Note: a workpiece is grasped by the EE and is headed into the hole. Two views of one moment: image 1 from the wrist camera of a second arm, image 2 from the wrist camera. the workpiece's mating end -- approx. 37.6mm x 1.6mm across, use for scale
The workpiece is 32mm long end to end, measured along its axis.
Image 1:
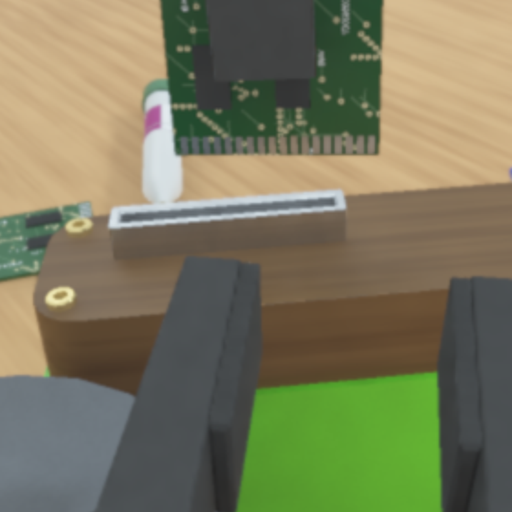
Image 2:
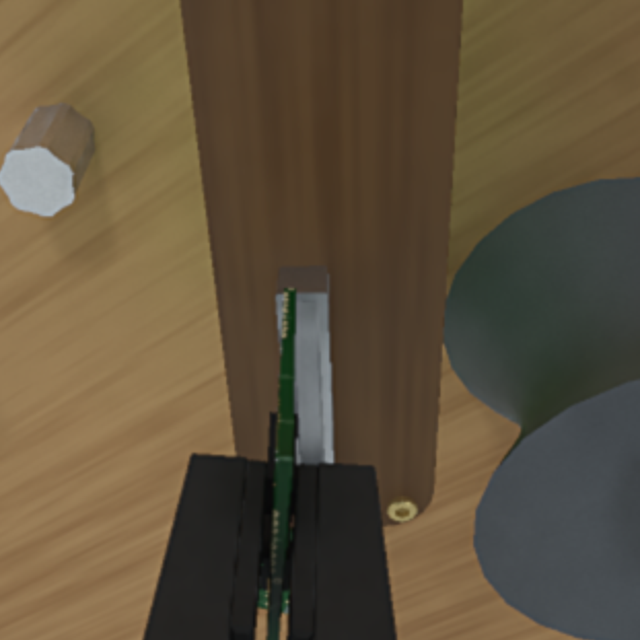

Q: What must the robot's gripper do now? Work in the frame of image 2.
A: Roll the workpiece 6.0° counterclockwise, as seen from its back end. Shift the workpiece 3.6 mm right and 9.5 mm away from the camera. Then guide it straight in.
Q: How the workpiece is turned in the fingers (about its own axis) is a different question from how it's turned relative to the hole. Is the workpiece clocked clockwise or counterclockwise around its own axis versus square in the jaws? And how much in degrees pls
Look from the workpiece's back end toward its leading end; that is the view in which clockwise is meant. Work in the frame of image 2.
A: 0.0°
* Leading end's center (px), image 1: [277, 153]
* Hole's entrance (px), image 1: [228, 208]
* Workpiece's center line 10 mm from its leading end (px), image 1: [275, 104]
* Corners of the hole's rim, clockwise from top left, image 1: [120, 211], [333, 194], [335, 204], [119, 222]
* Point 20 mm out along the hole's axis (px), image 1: [219, 110]
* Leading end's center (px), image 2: [283, 400]
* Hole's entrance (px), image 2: [307, 409]
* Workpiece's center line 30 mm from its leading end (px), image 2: [277, 569]
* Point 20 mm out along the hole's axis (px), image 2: [305, 507]
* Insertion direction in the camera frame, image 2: [0.07, -0.61, 0.79]
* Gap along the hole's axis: 9.1 mm
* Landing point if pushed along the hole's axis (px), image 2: [285, 360]
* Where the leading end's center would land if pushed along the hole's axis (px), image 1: [279, 196]
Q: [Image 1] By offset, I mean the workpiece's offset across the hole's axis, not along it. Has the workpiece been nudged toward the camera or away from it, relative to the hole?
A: Away from it
